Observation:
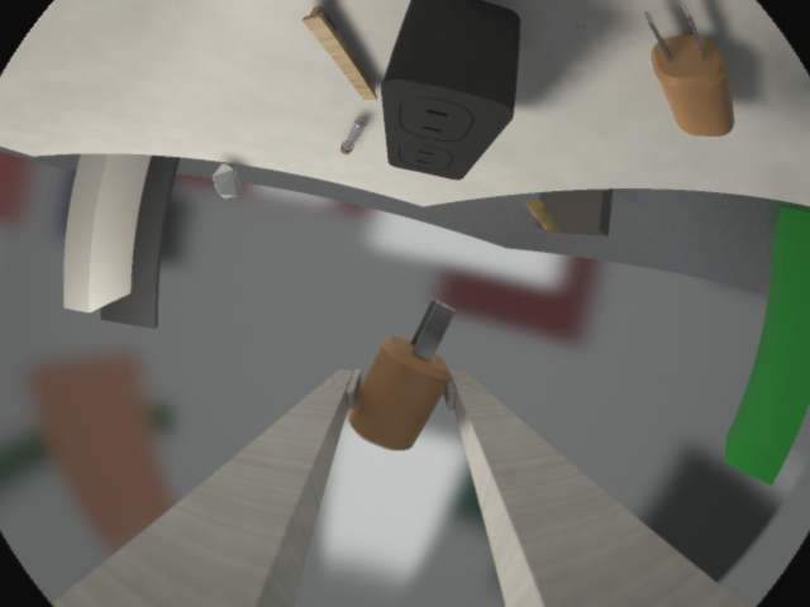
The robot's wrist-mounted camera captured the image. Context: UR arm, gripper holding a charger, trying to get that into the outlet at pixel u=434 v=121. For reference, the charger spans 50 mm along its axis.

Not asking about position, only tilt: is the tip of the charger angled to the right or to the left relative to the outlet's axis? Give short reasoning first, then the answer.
Tip at (443, 303)
30 mm back along its center line: (403, 383)
If it were straight, that would be at (423, 387)
The difference has a component of 20.7 px to the left
At about 2.92 px/mm, that's 20.7 / 2.92 = 7.1 mm
Its tail end leans asin(7.1 / 30) = 14° that way, so its tip points to the right
Final answer: Right
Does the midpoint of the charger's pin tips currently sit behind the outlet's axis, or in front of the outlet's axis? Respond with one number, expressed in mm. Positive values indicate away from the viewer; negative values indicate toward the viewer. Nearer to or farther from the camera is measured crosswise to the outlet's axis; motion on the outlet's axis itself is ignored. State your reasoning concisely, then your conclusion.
Tip at (443, 303), outlet at (434, 121)
Gap along the axis ≈ 60.4 mm
Pushed straight in, it lands at (476, 132)
Its miss has a component of 2.2 px away from the viewer
Scale that way ≈ 1.31 px/mm
Offset = 2.2 / 1.31 = 1.7 mm
Final answer: 1.7
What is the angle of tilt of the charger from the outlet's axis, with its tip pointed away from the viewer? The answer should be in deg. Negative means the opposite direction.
4
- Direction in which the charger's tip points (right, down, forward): [0.43, -0.90, -0.07]
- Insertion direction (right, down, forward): [0.20, -0.97, -0.14]
